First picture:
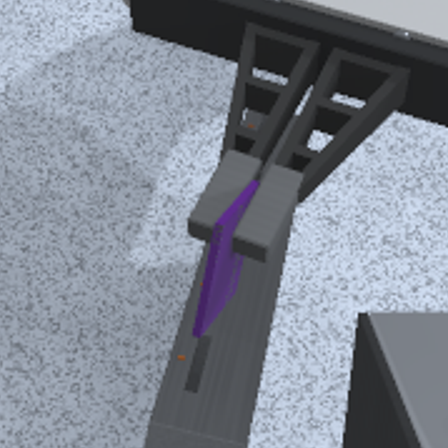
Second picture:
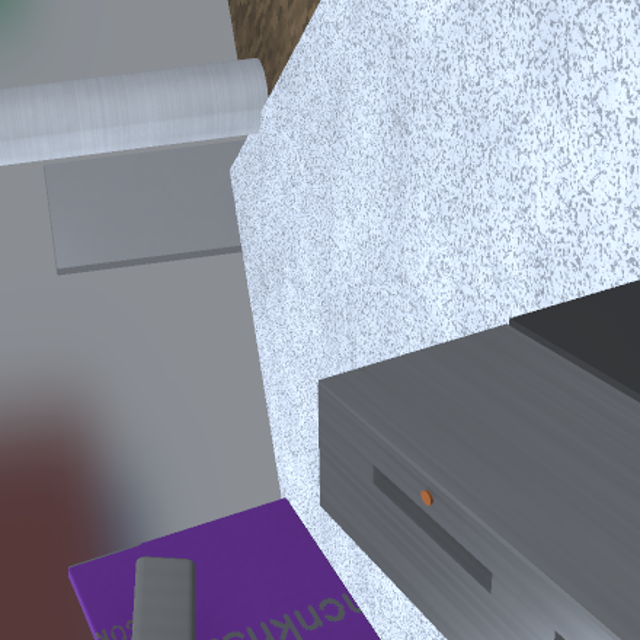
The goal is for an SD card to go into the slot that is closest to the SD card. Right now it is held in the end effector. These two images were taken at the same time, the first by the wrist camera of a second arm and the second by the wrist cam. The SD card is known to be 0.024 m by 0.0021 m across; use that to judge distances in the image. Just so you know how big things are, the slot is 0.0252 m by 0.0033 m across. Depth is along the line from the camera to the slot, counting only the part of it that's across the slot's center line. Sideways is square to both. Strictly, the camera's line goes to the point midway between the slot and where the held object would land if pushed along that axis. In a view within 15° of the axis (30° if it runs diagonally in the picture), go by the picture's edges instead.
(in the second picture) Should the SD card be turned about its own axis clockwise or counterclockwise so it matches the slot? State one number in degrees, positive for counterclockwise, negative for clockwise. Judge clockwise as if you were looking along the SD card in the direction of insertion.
13
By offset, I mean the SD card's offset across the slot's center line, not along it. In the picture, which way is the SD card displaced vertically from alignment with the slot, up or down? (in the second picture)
Down
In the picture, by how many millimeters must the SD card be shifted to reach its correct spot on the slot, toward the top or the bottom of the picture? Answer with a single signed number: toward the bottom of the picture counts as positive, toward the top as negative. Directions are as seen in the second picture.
-1 mm
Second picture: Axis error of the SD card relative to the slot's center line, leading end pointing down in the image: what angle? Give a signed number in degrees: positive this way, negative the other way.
1
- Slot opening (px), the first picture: (198, 362)
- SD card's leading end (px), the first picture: (214, 313)
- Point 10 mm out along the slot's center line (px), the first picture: (205, 331)
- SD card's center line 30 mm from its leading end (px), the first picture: (236, 209)
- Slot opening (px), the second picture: (427, 524)
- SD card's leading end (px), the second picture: (331, 570)
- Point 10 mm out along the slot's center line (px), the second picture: (363, 547)
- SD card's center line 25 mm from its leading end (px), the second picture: (153, 631)
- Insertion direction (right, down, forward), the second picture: [0.94, -0.23, 0.27]
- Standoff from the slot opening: 0.015 m
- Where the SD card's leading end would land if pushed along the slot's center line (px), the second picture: (430, 534)
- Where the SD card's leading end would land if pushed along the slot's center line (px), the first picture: (203, 362)
